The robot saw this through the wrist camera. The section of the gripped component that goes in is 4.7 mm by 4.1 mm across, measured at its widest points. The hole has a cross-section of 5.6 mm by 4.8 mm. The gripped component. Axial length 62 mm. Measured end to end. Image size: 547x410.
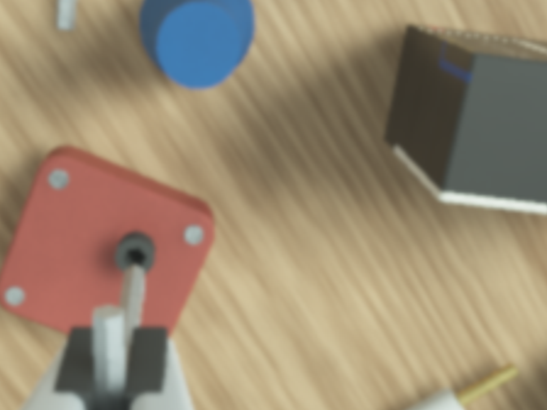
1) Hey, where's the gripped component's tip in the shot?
(134, 274)
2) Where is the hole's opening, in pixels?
(135, 258)
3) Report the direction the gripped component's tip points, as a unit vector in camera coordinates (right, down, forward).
[0.00, -0.47, 0.88]
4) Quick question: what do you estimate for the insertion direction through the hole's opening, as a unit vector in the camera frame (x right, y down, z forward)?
[-0.01, -0.40, 0.92]
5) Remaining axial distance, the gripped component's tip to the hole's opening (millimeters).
29.1 mm
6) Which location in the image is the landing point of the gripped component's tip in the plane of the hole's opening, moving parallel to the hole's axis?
(141, 233)
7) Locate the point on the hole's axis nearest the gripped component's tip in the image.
(127, 302)
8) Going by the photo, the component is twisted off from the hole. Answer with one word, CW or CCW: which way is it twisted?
CCW
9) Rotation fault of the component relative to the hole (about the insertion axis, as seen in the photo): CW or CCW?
CCW
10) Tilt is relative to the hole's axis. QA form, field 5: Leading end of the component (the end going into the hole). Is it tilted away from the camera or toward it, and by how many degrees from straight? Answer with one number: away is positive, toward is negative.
-4.7°
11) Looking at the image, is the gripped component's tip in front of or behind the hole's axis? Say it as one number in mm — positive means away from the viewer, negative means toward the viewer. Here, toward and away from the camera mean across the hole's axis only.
-6.3
